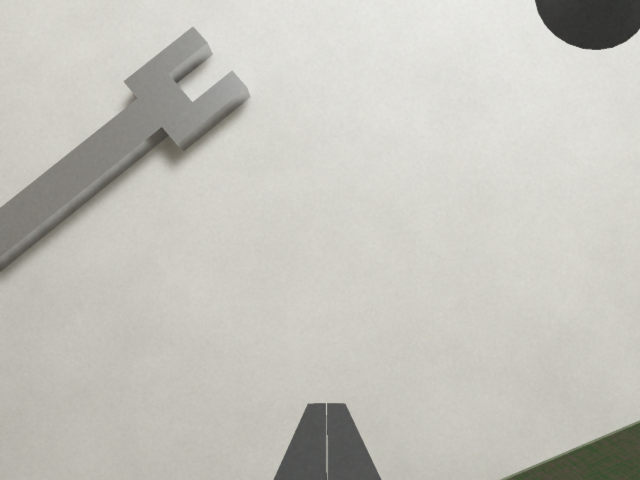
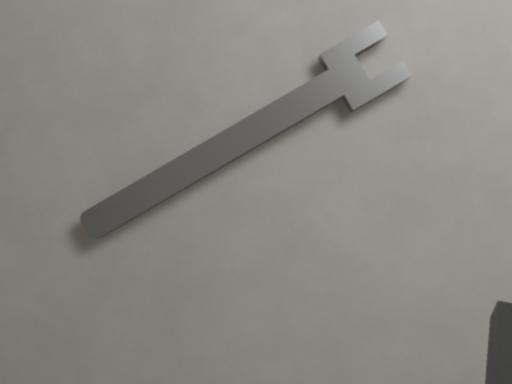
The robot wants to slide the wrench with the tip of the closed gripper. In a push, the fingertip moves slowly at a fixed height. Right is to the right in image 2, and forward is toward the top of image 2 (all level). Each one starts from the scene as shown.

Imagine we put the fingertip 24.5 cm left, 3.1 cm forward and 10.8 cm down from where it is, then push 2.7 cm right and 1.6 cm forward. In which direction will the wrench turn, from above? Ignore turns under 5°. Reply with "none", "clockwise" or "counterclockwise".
none

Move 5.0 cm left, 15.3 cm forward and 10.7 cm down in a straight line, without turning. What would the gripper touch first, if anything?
The wrench

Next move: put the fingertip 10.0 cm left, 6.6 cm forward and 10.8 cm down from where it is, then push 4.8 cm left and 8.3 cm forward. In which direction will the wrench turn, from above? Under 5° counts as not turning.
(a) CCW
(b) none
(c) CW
c

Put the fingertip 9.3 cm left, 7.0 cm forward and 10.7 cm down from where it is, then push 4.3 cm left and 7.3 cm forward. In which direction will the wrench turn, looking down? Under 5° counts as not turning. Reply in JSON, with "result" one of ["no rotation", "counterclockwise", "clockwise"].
{"result": "counterclockwise"}

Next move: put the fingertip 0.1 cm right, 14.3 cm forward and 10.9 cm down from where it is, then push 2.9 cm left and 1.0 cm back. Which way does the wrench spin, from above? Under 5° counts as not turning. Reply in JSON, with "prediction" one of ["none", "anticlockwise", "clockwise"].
{"prediction": "none"}

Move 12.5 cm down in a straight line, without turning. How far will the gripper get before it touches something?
About 11.1 cm

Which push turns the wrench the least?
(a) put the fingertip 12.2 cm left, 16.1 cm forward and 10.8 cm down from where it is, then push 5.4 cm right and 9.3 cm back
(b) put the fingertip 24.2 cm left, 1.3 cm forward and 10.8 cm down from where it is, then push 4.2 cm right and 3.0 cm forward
(b)
